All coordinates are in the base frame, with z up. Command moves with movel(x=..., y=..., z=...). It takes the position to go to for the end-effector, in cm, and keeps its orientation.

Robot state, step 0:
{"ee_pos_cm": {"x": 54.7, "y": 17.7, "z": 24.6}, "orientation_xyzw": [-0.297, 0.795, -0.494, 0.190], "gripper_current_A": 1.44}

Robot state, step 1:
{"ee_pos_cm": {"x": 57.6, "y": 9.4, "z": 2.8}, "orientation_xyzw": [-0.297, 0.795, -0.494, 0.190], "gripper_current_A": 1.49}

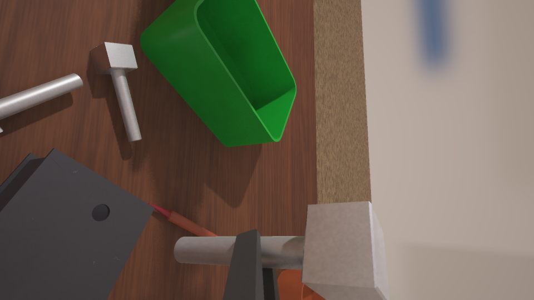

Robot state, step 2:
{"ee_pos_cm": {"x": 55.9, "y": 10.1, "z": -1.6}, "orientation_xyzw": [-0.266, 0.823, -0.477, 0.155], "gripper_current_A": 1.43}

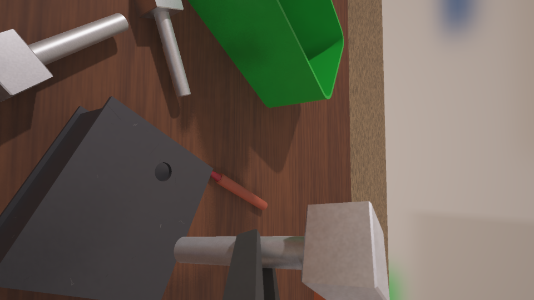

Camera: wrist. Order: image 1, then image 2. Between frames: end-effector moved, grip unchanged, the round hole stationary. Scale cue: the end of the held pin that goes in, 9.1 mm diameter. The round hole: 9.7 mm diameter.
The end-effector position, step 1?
{"x": 57.6, "y": 9.4, "z": 2.8}

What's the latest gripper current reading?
1.43 A

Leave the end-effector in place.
movel(x=55.9, y=10.1, z=-1.6)
